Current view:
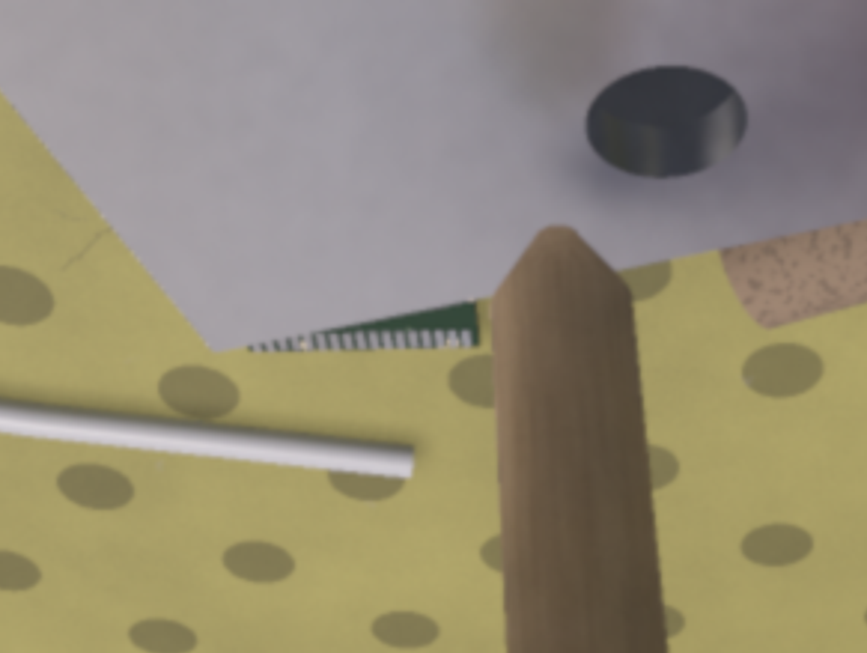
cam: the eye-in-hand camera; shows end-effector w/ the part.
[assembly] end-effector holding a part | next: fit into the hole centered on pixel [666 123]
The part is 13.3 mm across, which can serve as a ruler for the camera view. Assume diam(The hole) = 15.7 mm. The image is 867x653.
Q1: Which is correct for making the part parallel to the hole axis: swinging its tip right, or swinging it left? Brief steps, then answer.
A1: Tip at [556, 239]
30 mm back along its center line: [576, 507]
If it were straight, that would be at [563, 508]
The difference has a component of 13.2 px right
At about 11.56 px/mm, that's 13.2 / 11.56 = 1.1 mm
Its rear end leans asin(1.1 / 30) = 2° that way, so its tip points left
So: Right
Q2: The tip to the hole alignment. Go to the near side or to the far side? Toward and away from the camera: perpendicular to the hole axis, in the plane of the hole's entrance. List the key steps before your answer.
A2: Tip at [556, 239], hole at [666, 123]
Gap along the axis ≈ 9.2 mm
Pushed straight in, it lands at [555, 166]
Its miss has a component of 36.9 px to the far side
Scale that way ≈ 7.02 px/mm
Offset = 36.9 / 7.02 = 5.3 mm
So: Near side
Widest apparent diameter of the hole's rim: 163 px
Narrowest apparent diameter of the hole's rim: 112 px
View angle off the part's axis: 50 degrees
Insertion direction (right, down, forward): [-0.03, -0.84, 0.54]
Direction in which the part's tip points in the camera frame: [-0.07, -0.84, 0.55]
